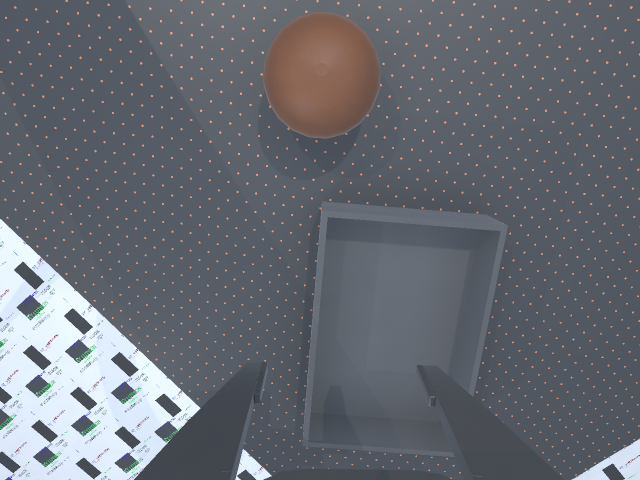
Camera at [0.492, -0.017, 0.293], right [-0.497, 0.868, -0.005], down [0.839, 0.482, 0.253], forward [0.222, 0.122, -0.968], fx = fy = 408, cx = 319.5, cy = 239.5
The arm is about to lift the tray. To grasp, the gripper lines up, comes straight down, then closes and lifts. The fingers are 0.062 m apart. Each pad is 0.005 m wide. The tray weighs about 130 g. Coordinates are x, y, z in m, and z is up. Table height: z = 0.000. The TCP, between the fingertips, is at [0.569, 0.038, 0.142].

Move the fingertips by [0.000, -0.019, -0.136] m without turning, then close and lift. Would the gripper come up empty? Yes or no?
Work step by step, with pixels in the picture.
Open fingertips: [268, 252] and [353, 254]
Their height above the table: 0.006 m
Way in: clear.
The fingers overlap it by 0.031 m from their tips.
Width at the pads: 0.003 m
Once gripped, the pads press on it head-on.
Weight: about 130 g
Center of mass: [391, 327], 0.078 m horizontally from the middle of where it's gripped
The pads can hold that.
Answer: No
